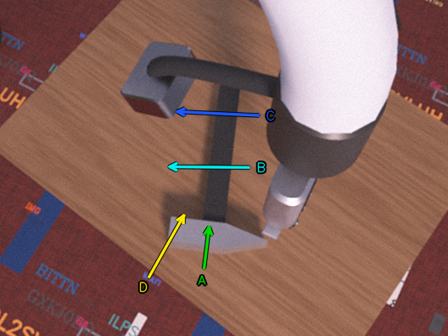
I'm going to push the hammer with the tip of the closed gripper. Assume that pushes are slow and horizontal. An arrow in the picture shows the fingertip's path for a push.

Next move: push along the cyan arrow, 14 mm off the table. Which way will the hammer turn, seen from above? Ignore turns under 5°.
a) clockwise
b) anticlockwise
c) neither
b
